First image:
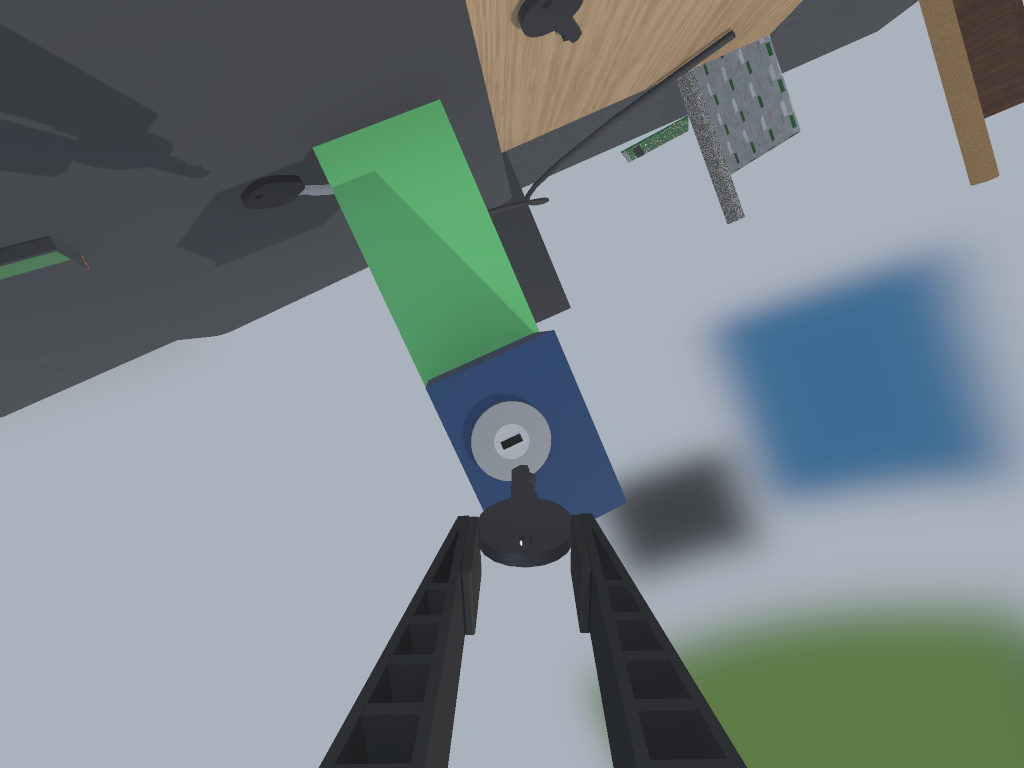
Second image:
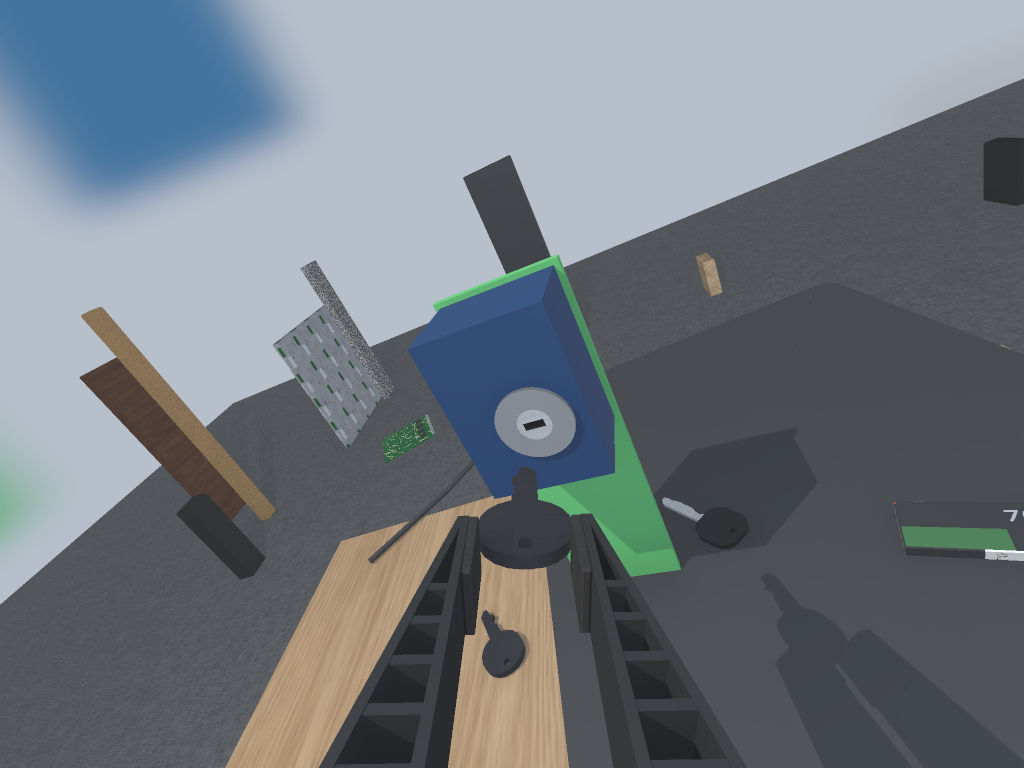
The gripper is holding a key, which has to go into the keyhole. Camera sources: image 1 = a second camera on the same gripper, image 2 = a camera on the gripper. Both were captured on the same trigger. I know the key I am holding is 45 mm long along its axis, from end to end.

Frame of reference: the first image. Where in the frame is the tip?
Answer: (523, 468)

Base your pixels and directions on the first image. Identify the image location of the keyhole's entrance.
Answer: (511, 441)

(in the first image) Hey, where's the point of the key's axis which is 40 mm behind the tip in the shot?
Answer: (525, 546)

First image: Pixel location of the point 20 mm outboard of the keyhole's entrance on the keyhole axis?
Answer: (520, 453)

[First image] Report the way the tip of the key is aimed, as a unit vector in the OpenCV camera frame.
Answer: [0.00, -0.30, 0.95]

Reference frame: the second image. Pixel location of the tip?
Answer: (523, 470)

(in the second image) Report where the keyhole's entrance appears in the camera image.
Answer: (534, 424)

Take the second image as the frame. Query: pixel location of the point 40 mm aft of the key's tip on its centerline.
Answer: (525, 549)

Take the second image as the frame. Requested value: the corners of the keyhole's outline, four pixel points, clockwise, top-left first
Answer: (522, 424), (542, 418), (546, 425), (526, 430)

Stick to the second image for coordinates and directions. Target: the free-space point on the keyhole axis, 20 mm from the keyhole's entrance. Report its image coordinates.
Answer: (526, 458)

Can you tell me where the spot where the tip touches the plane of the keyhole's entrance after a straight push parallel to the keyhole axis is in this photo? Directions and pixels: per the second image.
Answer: (535, 418)

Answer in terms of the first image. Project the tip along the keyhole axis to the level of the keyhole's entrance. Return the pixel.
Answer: (510, 449)

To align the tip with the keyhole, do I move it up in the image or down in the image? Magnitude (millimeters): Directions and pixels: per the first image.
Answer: up, 2.9 mm

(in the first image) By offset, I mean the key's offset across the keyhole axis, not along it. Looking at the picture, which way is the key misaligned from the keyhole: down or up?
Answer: Down

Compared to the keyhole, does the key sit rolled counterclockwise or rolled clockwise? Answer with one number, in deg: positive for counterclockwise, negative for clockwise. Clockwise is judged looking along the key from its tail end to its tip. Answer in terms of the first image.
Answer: -22

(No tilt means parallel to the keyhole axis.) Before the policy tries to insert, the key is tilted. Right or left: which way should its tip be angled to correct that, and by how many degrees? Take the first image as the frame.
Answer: Left, 9 degrees

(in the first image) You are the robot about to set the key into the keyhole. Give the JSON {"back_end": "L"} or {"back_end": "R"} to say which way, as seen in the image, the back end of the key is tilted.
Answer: {"back_end": "L"}

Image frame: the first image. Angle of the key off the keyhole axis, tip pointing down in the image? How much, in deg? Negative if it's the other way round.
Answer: -13

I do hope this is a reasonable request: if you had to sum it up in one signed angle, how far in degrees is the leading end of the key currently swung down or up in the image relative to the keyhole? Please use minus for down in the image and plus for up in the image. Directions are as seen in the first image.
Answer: +13°
